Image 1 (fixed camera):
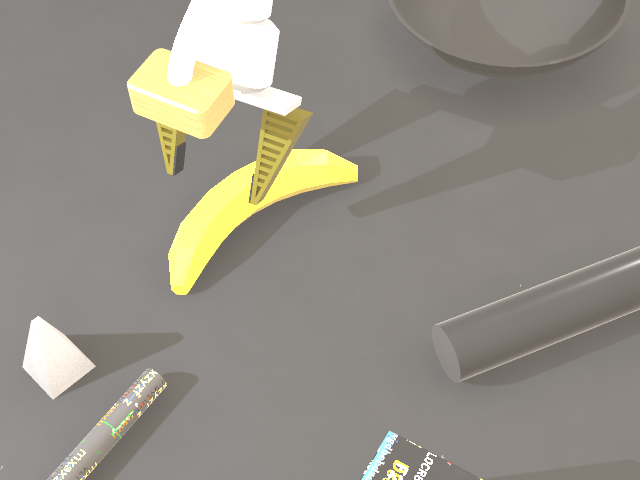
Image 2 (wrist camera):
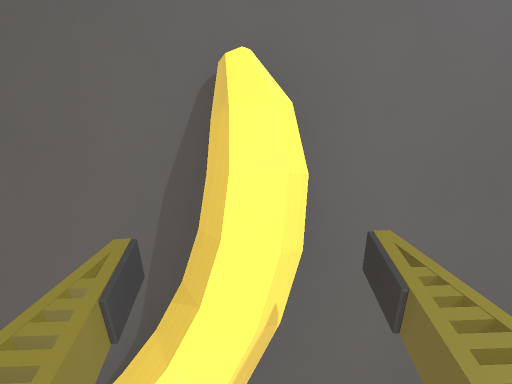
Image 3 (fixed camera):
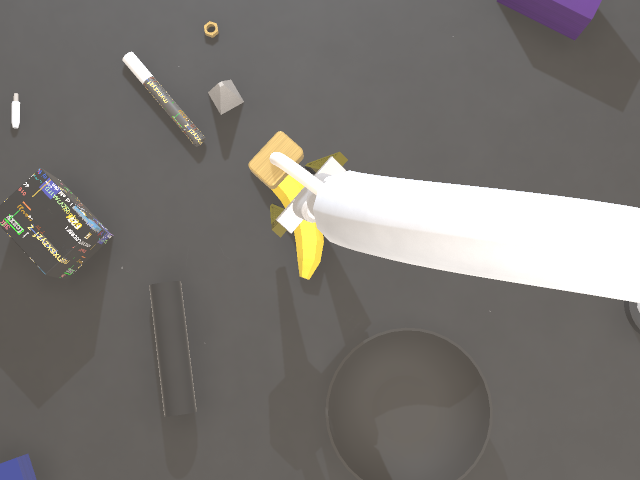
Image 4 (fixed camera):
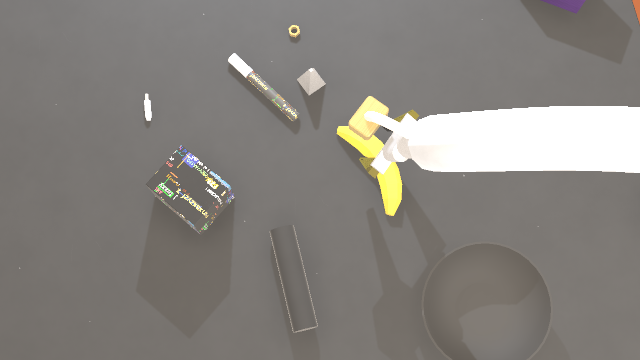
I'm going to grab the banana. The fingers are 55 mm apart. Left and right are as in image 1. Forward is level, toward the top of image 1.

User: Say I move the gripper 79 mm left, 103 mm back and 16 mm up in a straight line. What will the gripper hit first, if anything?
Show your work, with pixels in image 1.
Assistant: Path of the gripper's tip: (215, 186) to (64, 305)
Height above the table: 41 mm to 57 mm
Nothing is in the way.
Answer: Nothing
